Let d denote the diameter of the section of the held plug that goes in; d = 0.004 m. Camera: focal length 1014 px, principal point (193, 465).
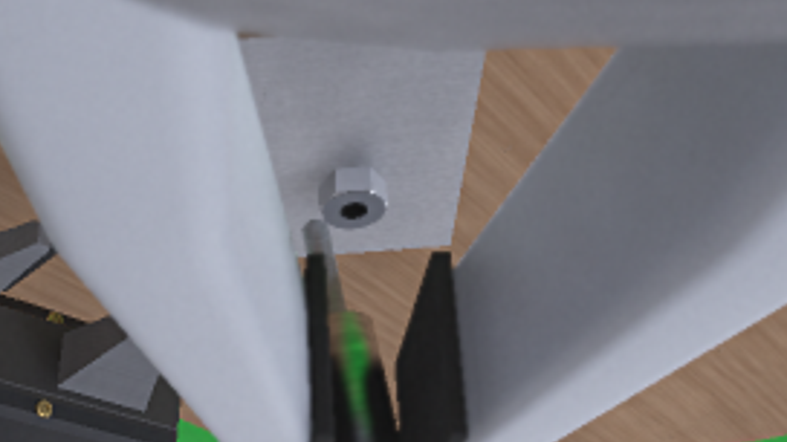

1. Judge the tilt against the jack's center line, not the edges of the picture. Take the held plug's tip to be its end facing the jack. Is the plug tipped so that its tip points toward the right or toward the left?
Its tip points toward the left.
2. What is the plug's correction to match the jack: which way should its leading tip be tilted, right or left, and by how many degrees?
Right, 8 degrees
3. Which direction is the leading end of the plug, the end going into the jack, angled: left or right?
left
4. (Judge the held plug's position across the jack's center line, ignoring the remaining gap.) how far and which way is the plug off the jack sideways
6 mm left
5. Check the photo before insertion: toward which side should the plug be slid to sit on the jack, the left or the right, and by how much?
The right, 6 mm
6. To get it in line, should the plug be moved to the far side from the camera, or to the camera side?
To the far side from the camera, 8 mm.
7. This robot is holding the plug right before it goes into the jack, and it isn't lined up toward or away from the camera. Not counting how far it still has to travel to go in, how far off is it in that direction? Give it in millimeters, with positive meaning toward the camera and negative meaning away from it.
+8 mm
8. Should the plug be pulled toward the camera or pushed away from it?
pushed
